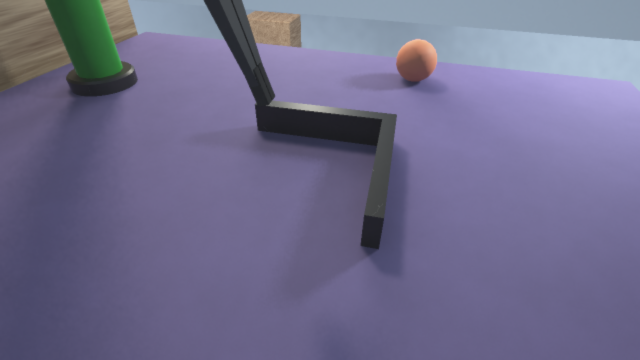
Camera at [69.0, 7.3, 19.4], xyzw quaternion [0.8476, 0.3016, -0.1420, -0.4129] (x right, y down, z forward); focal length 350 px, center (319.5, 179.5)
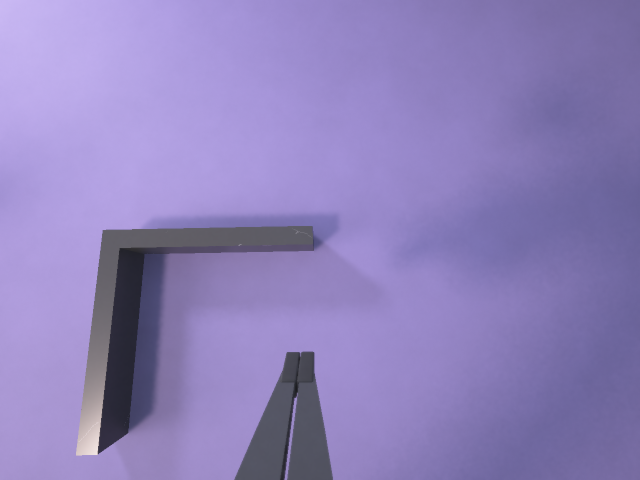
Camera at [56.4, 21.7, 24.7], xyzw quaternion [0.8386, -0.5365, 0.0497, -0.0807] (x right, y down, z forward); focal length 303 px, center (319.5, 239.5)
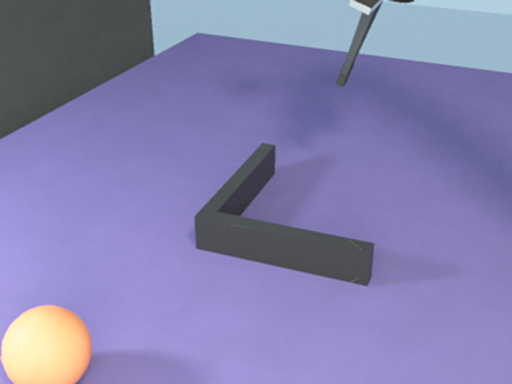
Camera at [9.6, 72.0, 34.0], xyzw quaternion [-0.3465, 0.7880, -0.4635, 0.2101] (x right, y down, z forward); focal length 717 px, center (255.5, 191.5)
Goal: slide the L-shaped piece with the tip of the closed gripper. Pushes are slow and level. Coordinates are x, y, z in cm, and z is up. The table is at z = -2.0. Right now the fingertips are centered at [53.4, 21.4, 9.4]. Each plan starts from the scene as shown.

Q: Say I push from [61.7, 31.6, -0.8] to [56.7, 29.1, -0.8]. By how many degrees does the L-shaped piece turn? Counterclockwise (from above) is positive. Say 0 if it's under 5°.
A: -13

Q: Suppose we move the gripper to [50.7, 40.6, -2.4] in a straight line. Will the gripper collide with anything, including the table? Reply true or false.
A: true

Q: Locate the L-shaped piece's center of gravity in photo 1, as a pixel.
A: [348, 145]

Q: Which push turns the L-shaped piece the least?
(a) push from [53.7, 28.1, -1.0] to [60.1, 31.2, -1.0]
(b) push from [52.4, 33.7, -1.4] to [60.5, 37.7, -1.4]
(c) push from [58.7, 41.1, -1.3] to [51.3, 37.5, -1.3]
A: (b)

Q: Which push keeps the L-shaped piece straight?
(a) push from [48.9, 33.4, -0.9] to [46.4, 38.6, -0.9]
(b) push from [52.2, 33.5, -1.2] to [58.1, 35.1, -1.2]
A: (b)

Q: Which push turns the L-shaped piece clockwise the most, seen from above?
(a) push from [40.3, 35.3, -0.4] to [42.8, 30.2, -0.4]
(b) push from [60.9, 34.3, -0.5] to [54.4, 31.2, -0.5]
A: (b)
